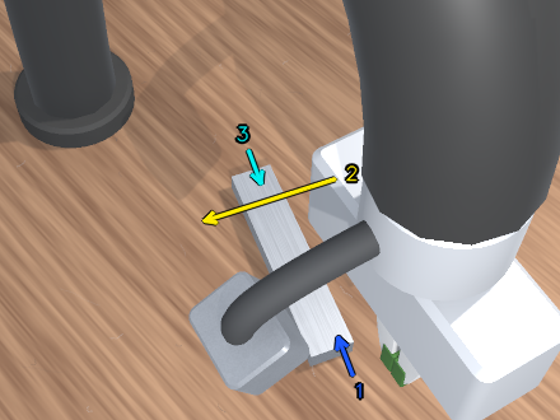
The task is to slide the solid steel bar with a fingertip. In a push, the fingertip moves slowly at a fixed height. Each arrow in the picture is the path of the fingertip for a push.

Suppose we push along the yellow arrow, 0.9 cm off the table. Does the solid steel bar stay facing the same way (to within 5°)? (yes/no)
no

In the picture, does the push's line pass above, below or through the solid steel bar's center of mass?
Above it

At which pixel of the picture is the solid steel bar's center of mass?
[289, 260]

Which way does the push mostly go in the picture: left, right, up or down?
left

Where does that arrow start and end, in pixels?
From [334, 179] to [204, 220]
